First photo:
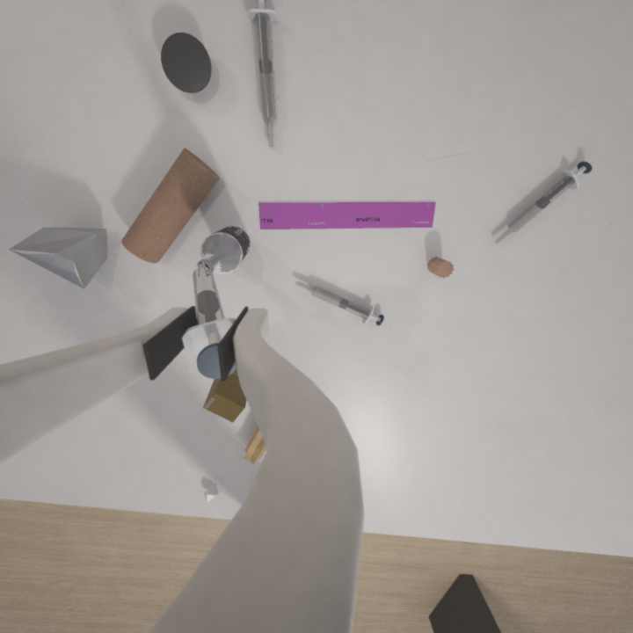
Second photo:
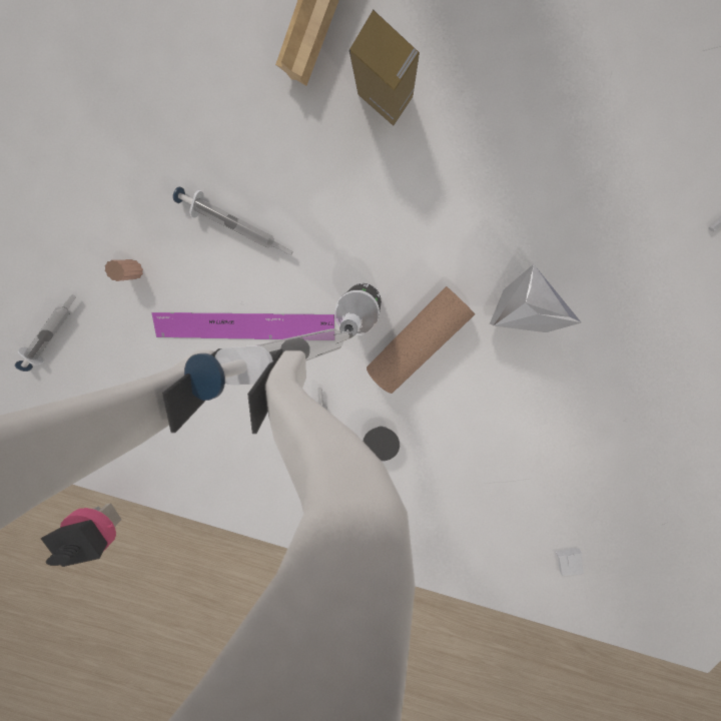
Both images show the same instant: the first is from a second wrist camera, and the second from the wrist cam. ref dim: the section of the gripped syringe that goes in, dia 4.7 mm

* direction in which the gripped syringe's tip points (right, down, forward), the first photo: [-0.37, -0.45, 0.81]
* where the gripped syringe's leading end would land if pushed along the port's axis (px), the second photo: (350, 333)
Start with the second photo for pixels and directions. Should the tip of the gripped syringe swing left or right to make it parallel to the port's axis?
left
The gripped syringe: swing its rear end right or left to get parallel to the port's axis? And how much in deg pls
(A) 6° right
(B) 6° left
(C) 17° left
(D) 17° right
D
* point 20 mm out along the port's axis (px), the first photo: (195, 276)
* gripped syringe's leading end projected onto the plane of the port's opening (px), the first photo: (202, 263)
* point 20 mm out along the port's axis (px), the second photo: (343, 338)
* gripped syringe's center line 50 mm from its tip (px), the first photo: (207, 299)
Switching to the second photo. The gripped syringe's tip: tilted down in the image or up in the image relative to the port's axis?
down
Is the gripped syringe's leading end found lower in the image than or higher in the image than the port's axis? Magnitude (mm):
lower, 2.5 mm
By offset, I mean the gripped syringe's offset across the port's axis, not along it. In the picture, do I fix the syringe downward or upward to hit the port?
Fix it upward in the picture.
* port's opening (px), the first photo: (205, 267)
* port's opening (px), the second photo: (348, 328)
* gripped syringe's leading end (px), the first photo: (201, 265)
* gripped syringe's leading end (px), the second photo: (349, 335)
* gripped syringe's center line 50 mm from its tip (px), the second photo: (299, 349)
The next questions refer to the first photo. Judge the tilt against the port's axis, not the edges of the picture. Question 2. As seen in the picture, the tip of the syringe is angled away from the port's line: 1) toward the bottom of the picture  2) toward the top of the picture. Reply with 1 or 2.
2
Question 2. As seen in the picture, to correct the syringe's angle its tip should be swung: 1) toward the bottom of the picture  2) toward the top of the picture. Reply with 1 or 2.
1
